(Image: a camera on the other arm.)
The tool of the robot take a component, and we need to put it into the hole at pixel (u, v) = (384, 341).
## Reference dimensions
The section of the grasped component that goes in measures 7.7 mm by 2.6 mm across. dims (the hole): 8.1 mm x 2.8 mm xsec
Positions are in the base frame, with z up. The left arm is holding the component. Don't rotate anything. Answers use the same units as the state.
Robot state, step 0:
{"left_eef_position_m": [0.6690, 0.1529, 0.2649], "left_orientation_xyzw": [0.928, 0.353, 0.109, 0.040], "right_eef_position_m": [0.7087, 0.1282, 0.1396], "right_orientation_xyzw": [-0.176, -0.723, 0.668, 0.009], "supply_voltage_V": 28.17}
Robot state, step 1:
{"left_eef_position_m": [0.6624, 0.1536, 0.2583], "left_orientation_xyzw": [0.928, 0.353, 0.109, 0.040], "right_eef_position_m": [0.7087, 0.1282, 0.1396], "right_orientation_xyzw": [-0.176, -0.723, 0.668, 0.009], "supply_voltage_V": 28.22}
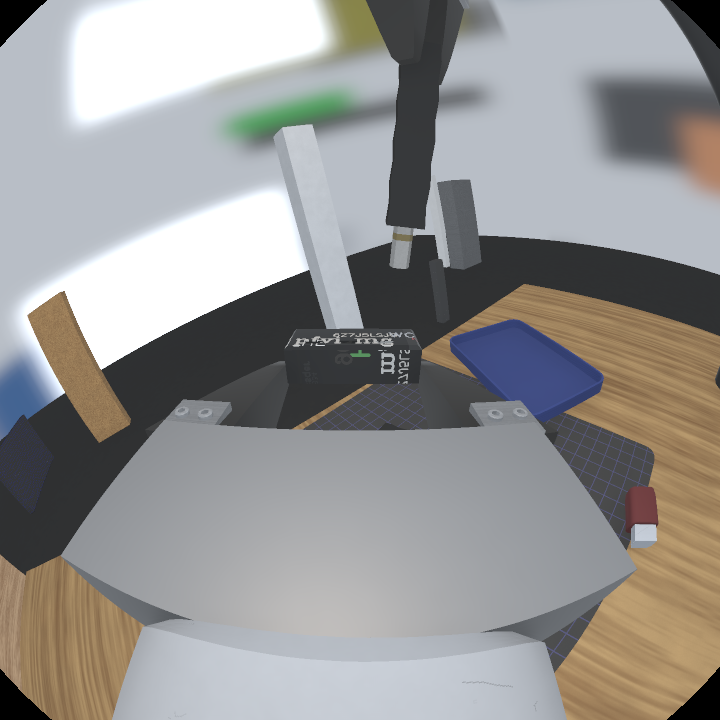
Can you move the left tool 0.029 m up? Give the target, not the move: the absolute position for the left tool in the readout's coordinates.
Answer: [0.6624, 0.1536, 0.2873]
